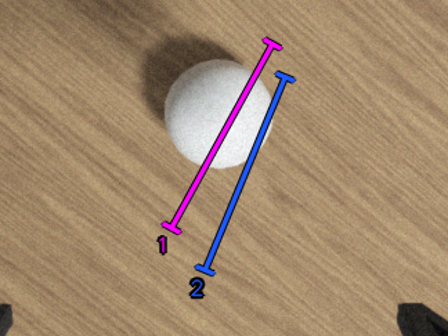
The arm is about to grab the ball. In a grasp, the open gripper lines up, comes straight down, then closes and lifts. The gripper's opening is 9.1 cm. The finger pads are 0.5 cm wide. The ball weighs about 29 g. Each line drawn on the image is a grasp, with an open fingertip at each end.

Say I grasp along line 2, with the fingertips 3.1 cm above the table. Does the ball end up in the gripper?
No
